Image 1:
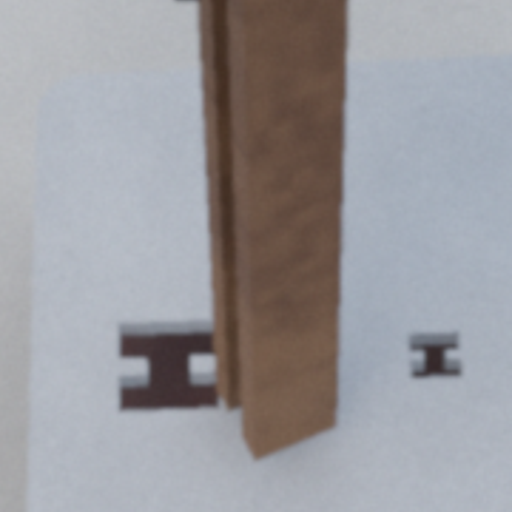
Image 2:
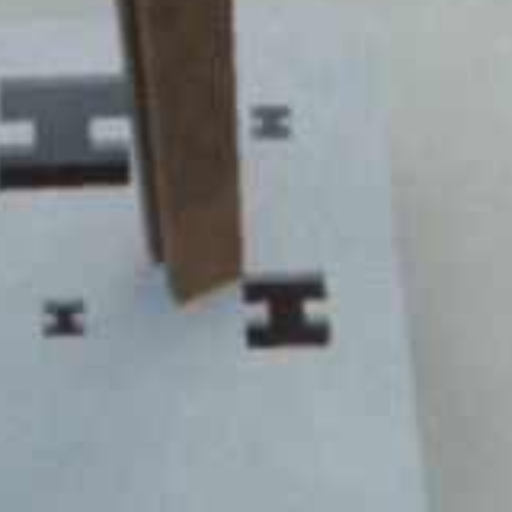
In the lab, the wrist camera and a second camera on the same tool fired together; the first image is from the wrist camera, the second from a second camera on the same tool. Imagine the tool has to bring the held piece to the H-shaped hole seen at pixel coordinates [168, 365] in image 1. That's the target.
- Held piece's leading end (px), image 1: (276, 408)
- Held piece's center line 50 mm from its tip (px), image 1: (272, 76)
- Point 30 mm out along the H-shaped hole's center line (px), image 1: (145, 188)
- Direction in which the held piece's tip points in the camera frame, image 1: [0.06, 0.60, 0.80]
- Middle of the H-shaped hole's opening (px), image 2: (286, 309)
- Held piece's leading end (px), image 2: (194, 262)
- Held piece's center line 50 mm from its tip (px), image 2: (173, 10)
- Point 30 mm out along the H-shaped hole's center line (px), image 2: (292, 168)
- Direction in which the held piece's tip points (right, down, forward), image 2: [0.10, 0.56, 0.82]
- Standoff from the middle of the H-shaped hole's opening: 1 mm
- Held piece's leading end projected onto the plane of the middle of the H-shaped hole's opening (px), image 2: (194, 268)
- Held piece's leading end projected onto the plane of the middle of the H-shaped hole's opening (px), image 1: (276, 415)

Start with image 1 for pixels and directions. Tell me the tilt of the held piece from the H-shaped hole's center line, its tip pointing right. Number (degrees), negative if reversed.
-1

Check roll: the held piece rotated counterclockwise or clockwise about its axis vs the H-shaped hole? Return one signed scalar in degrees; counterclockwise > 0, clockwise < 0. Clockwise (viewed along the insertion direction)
+24

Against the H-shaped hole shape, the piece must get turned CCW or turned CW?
CW

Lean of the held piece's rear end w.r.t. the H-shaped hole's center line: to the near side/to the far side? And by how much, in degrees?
Far side, 1 degree

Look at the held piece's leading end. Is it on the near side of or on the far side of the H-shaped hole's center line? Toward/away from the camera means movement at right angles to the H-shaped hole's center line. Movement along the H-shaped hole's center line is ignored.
Near side

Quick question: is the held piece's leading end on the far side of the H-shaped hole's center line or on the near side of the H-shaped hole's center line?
Near side
